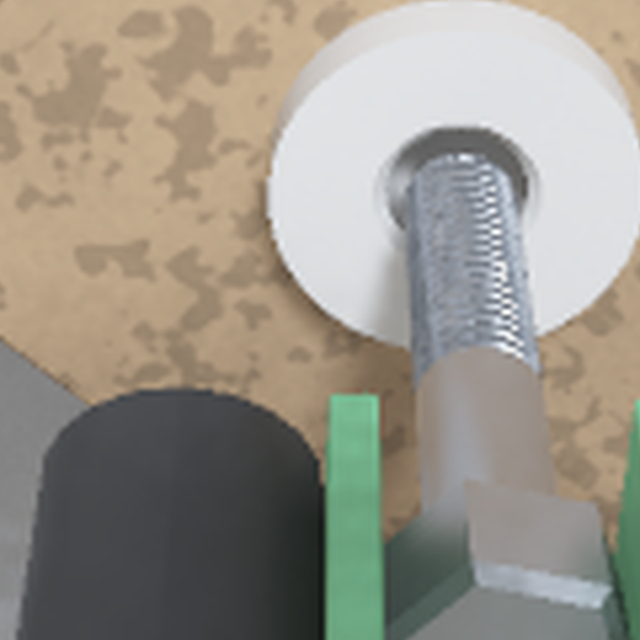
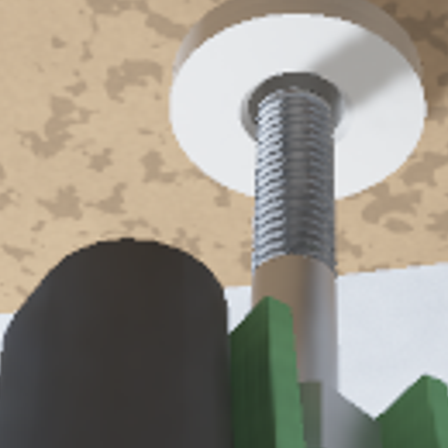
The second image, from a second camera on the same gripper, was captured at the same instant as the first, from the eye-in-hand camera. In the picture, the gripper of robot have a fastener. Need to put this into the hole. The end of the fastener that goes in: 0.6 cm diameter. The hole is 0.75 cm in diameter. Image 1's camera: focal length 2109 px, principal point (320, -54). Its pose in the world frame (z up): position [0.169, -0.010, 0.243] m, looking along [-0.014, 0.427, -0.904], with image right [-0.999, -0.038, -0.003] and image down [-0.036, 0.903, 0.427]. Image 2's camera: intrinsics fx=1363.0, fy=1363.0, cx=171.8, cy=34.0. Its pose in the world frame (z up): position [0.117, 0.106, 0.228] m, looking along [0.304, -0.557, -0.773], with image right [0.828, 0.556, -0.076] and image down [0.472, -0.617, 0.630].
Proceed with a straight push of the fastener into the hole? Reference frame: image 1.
Yes. It's lined up and straight, so guide it straight in.

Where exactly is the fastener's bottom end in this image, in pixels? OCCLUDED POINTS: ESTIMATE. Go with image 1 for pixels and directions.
(459, 199)

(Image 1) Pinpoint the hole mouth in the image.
(457, 197)

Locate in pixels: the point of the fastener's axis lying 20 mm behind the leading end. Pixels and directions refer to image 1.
(484, 443)

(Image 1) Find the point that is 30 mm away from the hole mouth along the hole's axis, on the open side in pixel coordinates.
(500, 604)

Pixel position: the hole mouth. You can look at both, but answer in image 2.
(296, 113)

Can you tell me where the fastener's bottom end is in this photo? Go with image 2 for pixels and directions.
(295, 115)

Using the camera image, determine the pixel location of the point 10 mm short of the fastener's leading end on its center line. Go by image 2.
(294, 209)

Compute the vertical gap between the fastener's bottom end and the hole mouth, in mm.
0.2

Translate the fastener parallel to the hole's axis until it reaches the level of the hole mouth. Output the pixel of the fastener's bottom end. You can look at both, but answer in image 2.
(295, 113)

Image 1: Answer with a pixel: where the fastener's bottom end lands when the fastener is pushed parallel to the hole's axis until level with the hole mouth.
(458, 197)
